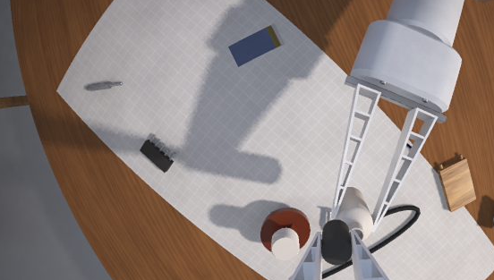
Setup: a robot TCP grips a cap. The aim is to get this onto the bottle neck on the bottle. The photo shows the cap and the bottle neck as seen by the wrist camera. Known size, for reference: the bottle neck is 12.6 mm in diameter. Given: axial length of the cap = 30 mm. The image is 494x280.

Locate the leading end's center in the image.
[335, 231]
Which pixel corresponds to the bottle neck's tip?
[355, 236]
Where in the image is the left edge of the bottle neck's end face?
[346, 237]
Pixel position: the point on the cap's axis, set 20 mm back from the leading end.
[336, 244]
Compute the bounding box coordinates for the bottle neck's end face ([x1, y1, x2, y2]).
[346, 227, 364, 244]
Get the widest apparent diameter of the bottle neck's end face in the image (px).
18
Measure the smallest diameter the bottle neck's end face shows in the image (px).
16
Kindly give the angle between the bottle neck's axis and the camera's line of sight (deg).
25
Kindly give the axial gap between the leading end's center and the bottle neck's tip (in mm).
2
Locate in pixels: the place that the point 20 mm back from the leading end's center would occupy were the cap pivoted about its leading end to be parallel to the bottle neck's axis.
[336, 244]
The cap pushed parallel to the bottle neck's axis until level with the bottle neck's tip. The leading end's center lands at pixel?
[335, 230]
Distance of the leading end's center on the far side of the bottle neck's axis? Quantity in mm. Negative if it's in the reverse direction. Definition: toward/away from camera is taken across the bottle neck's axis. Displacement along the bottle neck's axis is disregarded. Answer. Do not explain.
-6
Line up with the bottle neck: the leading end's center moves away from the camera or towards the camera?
Away
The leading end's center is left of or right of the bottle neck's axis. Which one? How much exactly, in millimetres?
13 mm left
